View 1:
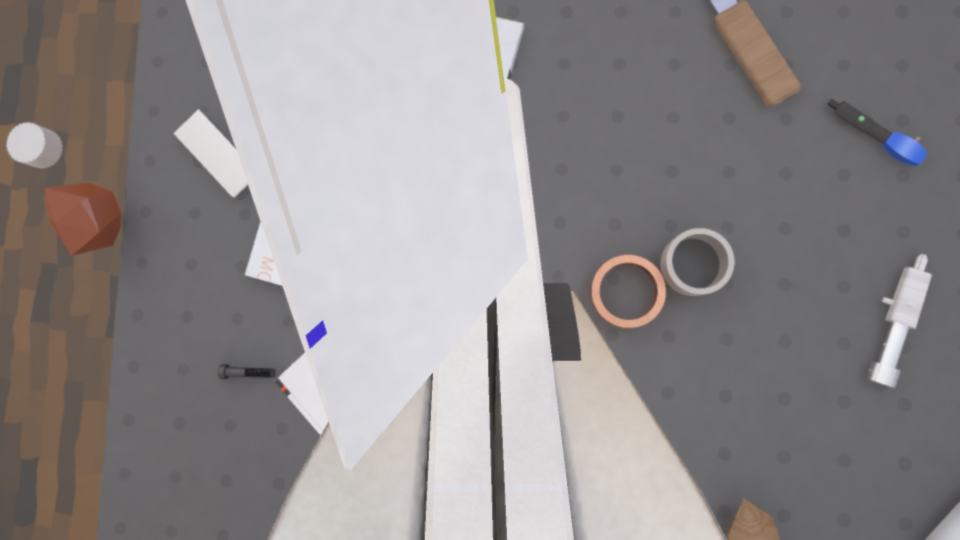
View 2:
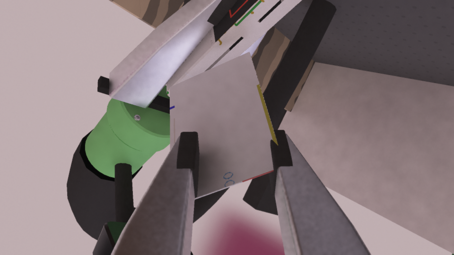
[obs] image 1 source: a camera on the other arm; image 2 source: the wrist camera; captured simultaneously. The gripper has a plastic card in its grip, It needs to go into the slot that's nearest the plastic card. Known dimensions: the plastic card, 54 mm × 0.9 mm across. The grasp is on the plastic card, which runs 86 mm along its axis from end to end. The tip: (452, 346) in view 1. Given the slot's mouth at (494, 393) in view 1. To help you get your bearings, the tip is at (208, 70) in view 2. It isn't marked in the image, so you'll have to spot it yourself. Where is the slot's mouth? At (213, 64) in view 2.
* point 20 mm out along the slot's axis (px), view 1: (497, 302)
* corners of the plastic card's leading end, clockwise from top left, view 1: (520, 263), (524, 263), (357, 463), (351, 462)
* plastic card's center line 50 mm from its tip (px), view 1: (382, 8)
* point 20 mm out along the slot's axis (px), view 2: (217, 89)
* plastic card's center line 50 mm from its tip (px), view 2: (217, 128)
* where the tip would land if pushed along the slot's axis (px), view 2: (207, 58)
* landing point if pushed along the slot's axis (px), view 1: (453, 385)
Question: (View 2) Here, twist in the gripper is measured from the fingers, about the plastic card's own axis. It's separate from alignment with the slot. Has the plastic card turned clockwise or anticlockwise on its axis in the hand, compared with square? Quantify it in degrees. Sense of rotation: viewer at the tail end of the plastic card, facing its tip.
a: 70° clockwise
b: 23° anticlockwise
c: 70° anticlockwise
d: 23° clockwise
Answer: b
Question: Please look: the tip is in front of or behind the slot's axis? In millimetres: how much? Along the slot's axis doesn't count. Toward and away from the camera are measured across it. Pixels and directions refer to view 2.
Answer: in front, 5.7 mm
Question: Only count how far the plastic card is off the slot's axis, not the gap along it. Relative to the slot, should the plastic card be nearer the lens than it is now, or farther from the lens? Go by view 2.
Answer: Farther
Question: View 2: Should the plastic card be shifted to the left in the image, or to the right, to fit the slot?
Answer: It should be shifted to the right.
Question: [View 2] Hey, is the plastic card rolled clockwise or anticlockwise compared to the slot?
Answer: clockwise
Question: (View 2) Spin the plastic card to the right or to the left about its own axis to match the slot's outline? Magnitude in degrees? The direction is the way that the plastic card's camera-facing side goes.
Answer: left, 28°
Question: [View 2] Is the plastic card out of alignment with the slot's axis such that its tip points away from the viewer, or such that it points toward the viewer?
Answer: away
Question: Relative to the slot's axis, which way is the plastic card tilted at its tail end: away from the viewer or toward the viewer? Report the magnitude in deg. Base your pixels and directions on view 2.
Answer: toward, 14°
